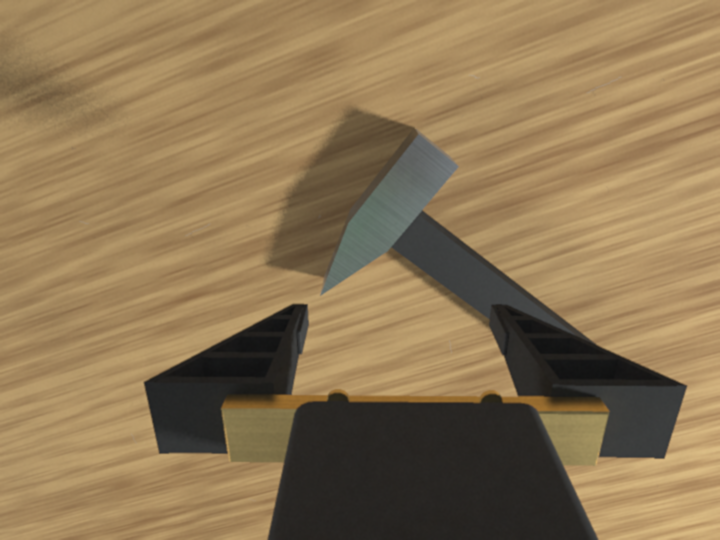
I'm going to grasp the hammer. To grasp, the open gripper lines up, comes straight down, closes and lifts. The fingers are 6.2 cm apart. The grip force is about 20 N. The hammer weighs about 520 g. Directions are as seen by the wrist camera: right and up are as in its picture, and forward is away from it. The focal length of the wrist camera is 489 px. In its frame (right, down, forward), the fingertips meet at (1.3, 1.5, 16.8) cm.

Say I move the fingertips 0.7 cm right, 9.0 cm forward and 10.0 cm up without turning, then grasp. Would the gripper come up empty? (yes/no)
yes

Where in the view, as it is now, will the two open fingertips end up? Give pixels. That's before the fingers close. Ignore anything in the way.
(338, 110) and (456, 109)
